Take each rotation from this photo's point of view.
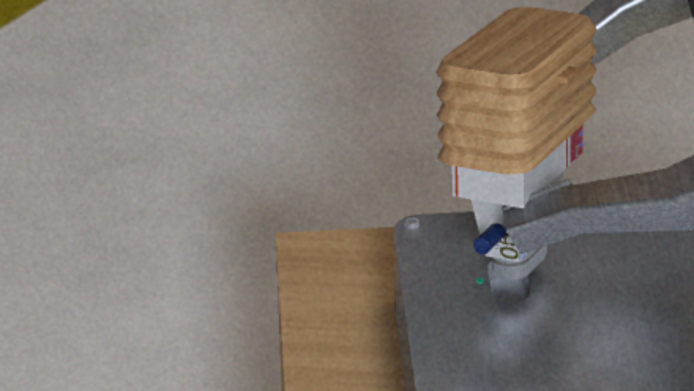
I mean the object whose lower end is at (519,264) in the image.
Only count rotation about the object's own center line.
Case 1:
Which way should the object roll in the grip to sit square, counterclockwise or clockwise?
Counterclockwise
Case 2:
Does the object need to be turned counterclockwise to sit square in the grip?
Yes
